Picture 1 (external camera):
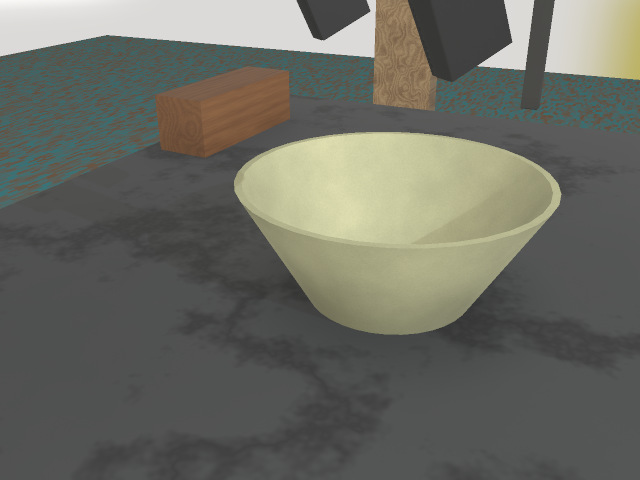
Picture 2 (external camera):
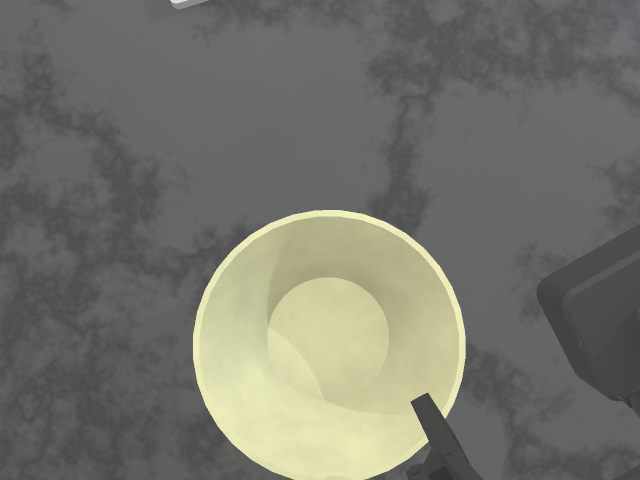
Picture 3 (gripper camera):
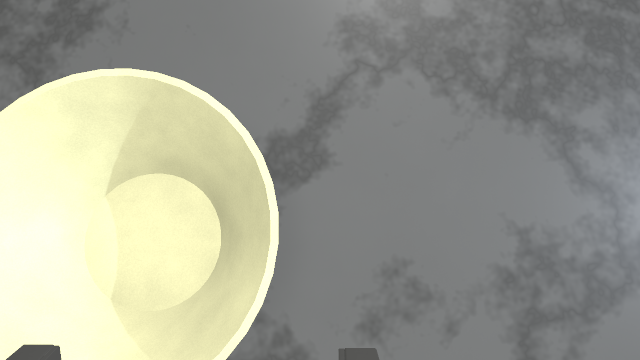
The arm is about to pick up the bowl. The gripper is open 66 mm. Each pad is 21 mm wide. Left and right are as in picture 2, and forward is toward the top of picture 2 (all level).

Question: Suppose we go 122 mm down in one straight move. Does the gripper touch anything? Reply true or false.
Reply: true
